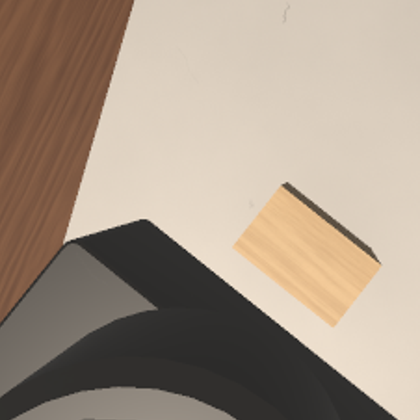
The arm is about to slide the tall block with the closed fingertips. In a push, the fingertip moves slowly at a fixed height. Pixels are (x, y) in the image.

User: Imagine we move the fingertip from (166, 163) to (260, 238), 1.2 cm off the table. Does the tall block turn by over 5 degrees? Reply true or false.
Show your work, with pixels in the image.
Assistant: In the image, it goes mostly right.
The center of mass is at (308, 247).
The push's line passes below the center of mass.
Pushing right, below the center of mass, turns it counterclockwise.
Answer: true
